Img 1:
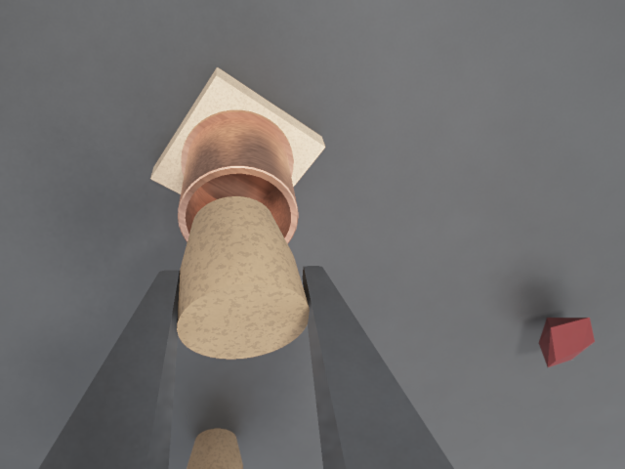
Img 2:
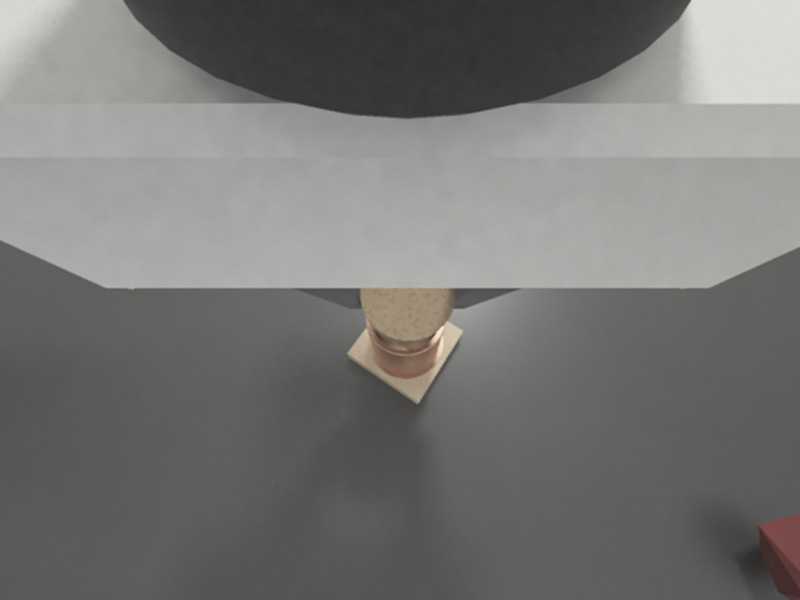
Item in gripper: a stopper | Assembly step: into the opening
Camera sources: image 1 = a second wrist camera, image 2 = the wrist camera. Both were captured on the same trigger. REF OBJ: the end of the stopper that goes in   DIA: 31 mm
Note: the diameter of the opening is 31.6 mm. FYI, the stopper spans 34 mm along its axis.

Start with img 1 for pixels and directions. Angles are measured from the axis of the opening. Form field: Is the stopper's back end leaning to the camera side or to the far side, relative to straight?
The back end leans 11° to the far side.

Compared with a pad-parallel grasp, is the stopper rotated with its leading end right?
No
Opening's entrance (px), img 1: (239, 219)
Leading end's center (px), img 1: (233, 226)
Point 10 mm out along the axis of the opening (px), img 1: (239, 239)
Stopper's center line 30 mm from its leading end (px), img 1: (243, 310)
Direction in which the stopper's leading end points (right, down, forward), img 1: [-0.19, -0.72, 0.67]
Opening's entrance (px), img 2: (405, 316)
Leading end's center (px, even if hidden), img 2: (401, 312)
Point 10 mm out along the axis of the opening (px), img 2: (405, 307)
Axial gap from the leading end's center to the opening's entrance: 3.8 mm
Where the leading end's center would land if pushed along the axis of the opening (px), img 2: (402, 315)
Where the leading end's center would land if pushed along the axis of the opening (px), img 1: (233, 219)
